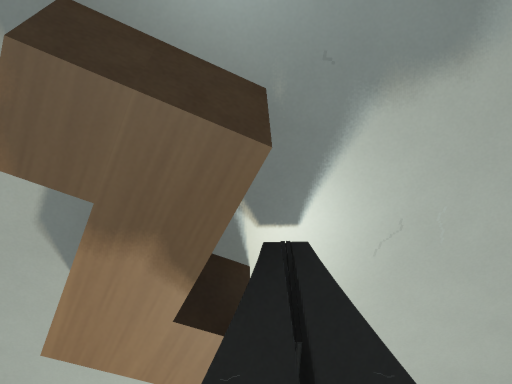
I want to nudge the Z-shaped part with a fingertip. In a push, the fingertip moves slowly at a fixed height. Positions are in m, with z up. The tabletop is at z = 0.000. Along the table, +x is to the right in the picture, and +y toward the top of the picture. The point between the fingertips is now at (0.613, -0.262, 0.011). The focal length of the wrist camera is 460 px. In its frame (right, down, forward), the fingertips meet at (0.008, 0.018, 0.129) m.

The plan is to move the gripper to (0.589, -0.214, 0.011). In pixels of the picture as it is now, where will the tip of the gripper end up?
(187, 96)

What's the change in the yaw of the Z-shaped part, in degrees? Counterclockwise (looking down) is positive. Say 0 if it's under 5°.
26
